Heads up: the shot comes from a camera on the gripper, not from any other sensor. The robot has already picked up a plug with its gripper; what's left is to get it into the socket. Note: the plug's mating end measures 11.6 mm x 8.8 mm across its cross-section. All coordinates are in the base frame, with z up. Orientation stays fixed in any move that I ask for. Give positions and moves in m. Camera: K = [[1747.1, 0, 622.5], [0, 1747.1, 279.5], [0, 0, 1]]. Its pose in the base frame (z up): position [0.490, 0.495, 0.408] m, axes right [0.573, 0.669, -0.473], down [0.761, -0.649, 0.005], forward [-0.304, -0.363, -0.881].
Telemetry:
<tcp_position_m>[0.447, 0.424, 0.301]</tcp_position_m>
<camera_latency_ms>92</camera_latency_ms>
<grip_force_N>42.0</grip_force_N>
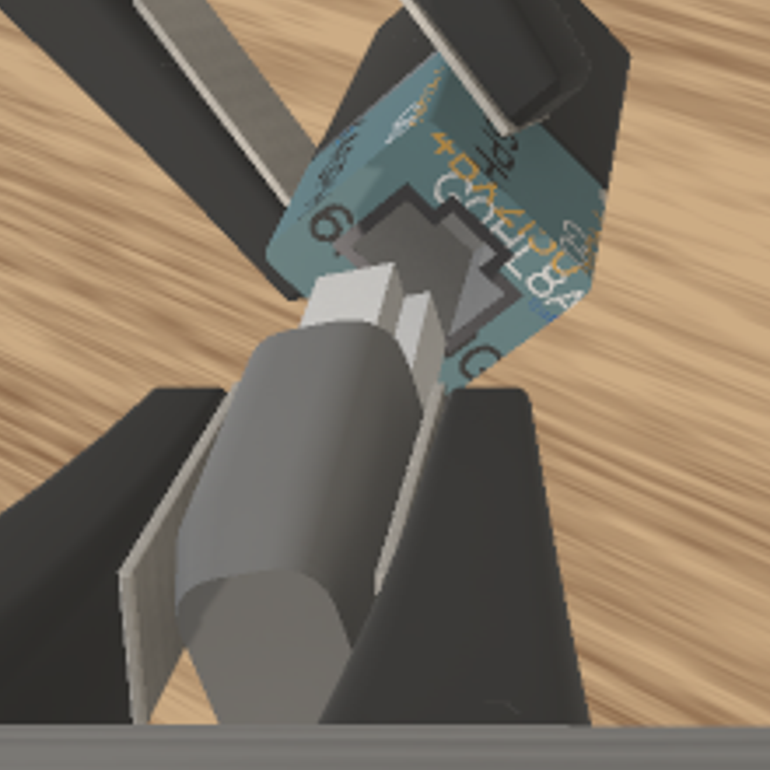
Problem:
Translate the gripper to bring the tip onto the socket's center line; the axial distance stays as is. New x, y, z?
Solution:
[0.448, 0.429, 0.301]
